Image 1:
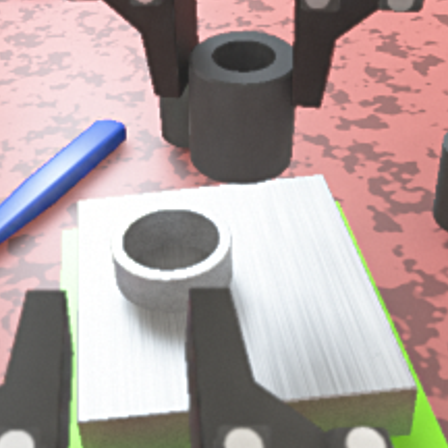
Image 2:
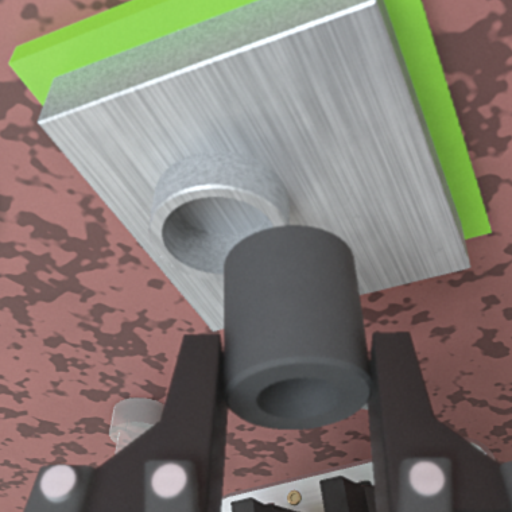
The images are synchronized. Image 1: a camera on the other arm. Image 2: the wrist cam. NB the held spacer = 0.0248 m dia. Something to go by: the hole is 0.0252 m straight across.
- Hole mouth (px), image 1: x=170, y=238
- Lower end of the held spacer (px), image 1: x=240, y=153
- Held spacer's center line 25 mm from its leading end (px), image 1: x=243, y=64
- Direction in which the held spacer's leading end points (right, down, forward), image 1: [0.07, 0.78, 0.62]
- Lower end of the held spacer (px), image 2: x=289, y=267
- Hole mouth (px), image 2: x=219, y=237
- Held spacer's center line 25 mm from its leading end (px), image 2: x=298, y=386
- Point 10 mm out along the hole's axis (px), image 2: x=216, y=272
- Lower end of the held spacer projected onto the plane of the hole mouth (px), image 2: x=289, y=196
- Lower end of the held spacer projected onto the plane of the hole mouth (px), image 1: x=241, y=216
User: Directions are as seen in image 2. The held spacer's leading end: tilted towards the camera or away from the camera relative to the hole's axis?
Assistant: Towards
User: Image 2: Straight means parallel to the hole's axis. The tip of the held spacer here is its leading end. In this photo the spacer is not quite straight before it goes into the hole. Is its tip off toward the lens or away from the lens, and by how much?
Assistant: Toward the lens, 3°
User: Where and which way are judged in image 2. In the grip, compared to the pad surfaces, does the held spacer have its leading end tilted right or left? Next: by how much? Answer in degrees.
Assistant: Left, 3°
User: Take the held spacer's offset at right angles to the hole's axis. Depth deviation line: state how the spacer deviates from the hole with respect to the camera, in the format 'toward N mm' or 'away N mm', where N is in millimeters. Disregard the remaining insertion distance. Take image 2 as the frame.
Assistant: toward 14 mm
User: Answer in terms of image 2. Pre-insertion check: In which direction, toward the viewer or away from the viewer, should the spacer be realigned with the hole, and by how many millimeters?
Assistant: Away from the viewer, 14 mm
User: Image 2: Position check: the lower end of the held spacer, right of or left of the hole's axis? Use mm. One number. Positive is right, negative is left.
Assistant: 15
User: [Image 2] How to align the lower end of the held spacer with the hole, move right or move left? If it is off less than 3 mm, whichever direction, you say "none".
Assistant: Left
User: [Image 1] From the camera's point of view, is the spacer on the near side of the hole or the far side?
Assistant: The far side.
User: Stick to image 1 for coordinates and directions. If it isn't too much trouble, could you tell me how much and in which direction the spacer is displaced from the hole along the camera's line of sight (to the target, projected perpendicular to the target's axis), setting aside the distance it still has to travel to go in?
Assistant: 8 mm away from the camera
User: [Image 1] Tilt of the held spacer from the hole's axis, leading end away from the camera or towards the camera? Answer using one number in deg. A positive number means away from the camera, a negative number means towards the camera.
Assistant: 4
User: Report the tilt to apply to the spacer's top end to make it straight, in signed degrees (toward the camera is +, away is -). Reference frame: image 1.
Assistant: -4°
